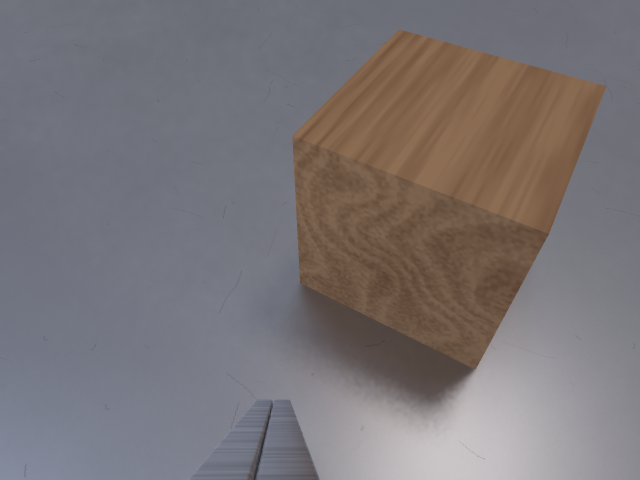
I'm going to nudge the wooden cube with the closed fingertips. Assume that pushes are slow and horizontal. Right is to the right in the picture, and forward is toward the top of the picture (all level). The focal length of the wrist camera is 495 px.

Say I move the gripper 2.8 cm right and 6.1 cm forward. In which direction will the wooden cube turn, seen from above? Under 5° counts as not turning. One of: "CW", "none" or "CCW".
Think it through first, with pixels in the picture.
The push goes from [274, 433] to [378, 227].
In the picture, it goes mostly up.
The center of mass is at [436, 195]. Projected to the push's height, it's at [427, 231].
The push's line passes left of the center of mass.
Pushing up, left of the center of mass, turns it clockwise.
Answer: CW
